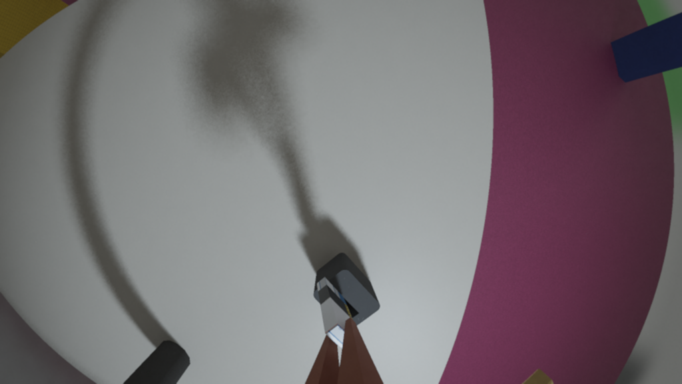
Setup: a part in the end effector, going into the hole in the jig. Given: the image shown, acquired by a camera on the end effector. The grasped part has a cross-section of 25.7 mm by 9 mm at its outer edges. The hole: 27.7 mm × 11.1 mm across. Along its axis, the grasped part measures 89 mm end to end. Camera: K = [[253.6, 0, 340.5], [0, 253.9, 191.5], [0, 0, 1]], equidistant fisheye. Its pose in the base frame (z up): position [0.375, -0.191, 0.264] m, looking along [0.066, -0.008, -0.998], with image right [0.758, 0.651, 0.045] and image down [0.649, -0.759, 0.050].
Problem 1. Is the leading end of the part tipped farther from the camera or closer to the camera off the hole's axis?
Farther

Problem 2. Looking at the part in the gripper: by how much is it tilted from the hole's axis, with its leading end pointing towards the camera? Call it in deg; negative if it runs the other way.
-4.1

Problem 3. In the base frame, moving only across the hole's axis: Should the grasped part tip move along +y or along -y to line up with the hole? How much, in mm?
5.8 mm -y

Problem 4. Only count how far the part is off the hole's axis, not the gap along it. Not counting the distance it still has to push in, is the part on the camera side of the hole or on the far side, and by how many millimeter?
On the camera side, 19.9 mm.

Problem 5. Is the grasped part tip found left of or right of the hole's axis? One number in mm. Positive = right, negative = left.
-12.2

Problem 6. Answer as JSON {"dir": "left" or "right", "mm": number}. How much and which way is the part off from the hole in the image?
{"dir": "left", "mm": 12.2}

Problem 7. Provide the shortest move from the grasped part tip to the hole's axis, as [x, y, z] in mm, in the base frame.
[22.6, -5.8, 0.0]

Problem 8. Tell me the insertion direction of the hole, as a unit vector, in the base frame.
[0.00, 0.00, -1.00]

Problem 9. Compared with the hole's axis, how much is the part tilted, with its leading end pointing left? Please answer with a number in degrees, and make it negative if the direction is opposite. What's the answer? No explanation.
5.7

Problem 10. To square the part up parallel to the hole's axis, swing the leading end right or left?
Right

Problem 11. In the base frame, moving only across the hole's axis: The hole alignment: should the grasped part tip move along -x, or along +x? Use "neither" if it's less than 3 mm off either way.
+x

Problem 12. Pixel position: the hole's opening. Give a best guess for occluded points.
x=345, y=307

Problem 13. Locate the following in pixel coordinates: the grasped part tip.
x=330, y=290

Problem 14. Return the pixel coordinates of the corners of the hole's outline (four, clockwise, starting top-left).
x=330, y=300, x=340, y=293, x=359, y=313, x=350, y=319

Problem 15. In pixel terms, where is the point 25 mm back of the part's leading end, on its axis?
x=333, y=300

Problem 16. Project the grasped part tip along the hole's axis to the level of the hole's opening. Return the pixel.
x=330, y=289

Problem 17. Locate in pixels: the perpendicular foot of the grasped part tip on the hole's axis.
x=345, y=308
